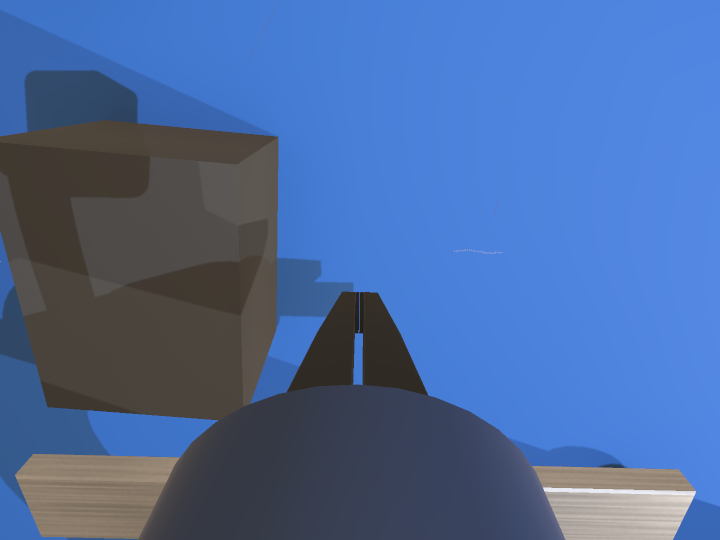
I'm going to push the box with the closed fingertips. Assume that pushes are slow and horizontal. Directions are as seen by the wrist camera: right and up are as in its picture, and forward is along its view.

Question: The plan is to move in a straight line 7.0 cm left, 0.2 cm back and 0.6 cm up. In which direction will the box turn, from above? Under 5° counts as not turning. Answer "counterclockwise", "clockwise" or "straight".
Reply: straight
